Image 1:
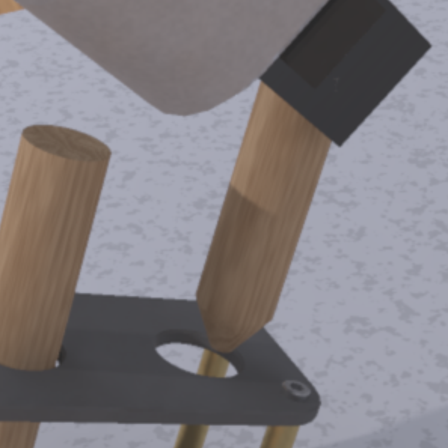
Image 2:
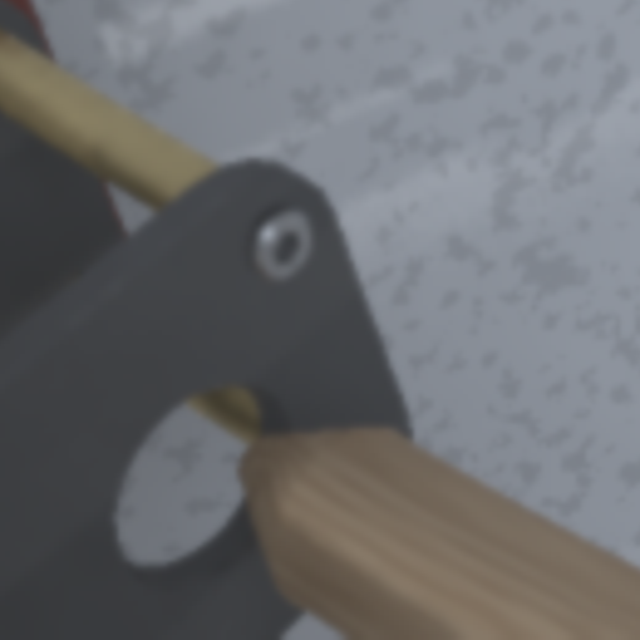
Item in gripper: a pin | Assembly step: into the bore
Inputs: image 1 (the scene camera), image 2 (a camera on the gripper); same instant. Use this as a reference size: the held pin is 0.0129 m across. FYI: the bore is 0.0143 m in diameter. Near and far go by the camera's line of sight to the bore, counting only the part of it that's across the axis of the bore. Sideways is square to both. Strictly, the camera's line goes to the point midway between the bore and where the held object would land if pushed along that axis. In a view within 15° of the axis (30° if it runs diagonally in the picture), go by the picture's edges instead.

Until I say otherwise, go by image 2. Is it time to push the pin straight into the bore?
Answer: No. Move the pin 3.4 mm toward the bottom of the picture and 1.2 mm toward the viewer. Then push it straight in.
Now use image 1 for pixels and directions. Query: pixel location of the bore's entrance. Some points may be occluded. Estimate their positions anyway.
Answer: (199, 352)
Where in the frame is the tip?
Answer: (221, 346)
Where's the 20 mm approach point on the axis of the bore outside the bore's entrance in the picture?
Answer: (233, 241)
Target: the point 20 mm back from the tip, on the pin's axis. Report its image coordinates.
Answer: (256, 236)
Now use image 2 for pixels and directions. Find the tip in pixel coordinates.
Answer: (258, 461)
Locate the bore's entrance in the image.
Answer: (207, 488)
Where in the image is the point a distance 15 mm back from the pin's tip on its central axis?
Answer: (434, 572)
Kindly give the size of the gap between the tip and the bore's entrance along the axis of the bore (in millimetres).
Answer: 1.2
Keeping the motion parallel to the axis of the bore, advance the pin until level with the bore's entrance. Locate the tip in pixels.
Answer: (245, 453)
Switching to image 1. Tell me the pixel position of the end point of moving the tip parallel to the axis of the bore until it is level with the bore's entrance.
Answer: (219, 353)
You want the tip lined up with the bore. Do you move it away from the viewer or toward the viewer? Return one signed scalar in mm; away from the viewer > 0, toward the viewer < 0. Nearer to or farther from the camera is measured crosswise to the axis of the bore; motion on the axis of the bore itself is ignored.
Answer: -1.9
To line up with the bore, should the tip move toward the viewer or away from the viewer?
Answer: Toward
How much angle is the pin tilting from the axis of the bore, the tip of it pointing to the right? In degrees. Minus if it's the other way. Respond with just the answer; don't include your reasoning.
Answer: 0
